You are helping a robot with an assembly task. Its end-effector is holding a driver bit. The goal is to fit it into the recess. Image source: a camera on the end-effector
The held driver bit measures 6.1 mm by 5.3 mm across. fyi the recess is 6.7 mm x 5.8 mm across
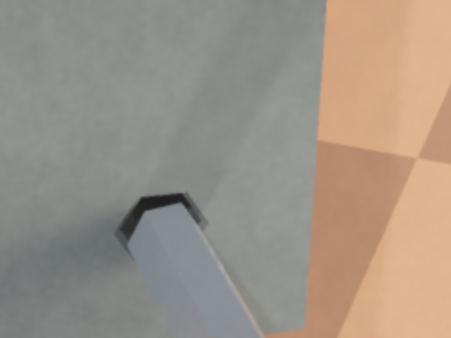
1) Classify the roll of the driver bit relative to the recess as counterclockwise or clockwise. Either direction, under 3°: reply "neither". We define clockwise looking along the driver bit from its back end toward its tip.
neither
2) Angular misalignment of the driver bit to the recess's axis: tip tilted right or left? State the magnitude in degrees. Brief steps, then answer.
Tip at (162, 233)
10 mm back along its center line: (202, 306)
If it were straight, that would be at (178, 322)
The difference has a component of 26.0 px right
At about 13.53 px/mm, that's 26.0 / 13.53 = 1.9 mm
Its back end leans asin(1.9 / 10) = 11° that way, so its tip points left
=> 11° left
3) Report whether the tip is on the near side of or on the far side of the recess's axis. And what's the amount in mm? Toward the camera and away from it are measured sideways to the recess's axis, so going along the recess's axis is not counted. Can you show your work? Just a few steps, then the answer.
Tip at (162, 233), recess at (161, 228)
Gap along the axis ≈ 0.6 mm
Pushed straight in, it lands at (161, 228)
Its miss has a component of 0.4 px to the near side
Scale that way ≈ 9.78 px/mm
Offset = 0.4 / 9.78 = 0.0 mm
=> 0.0 mm
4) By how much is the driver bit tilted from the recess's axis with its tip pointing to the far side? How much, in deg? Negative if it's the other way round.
4
